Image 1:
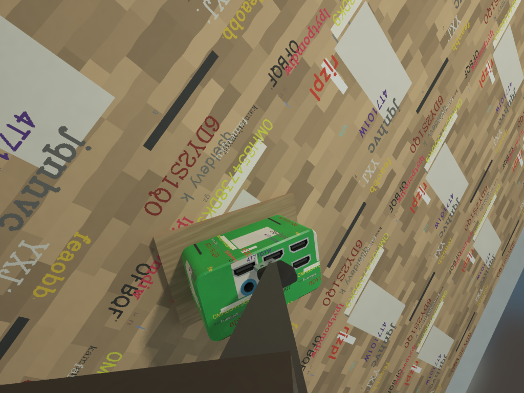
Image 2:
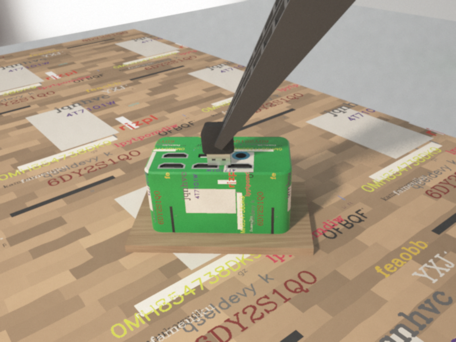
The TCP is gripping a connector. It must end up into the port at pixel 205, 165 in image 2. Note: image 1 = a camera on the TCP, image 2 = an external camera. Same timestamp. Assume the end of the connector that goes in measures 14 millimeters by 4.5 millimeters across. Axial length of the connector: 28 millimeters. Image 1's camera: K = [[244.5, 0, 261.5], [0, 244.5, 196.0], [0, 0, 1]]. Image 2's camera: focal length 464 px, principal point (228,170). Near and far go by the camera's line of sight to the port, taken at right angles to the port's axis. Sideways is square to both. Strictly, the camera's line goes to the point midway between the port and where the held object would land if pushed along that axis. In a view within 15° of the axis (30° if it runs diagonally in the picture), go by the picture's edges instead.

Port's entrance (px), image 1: (273,256)
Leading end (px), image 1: (263,265)
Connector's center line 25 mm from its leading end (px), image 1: (284,279)
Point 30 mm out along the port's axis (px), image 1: (300,277)
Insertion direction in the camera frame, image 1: [-0.46, -0.17, 0.87]
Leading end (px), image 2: (219,163)
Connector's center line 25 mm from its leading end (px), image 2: (216,127)
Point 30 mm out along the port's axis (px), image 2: (202,120)
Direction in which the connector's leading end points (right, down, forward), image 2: [0.07, 0.81, 0.58]
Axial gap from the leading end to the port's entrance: 0.5 mm
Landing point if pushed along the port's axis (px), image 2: (219,164)
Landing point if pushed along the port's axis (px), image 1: (263,264)
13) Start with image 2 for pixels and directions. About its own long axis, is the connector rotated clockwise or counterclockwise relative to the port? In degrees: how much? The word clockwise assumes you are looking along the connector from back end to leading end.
Clockwise, 2 deg
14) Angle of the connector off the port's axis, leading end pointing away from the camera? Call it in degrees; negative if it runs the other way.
5
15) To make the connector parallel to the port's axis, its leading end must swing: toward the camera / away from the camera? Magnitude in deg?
Toward, 5 deg
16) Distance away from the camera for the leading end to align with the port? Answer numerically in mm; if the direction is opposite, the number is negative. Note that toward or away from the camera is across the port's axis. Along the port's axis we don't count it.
-1.2
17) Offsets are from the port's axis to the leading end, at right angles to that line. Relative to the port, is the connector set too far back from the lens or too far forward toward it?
Too far back from the lens, 1.2 mm.
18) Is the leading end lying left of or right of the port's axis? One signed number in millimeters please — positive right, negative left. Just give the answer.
8.6
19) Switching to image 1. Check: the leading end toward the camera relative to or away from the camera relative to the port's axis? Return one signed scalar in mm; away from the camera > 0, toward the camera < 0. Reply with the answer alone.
-2.9
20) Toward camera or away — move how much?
2.9 mm away from the camera.
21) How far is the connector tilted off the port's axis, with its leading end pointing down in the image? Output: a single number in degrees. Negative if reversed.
4
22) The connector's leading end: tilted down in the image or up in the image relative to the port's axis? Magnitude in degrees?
Down, 4 deg
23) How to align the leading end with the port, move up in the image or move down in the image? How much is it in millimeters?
Up, 8.2 mm
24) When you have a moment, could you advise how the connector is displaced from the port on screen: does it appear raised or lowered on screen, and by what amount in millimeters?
Lowered, 8.2 mm
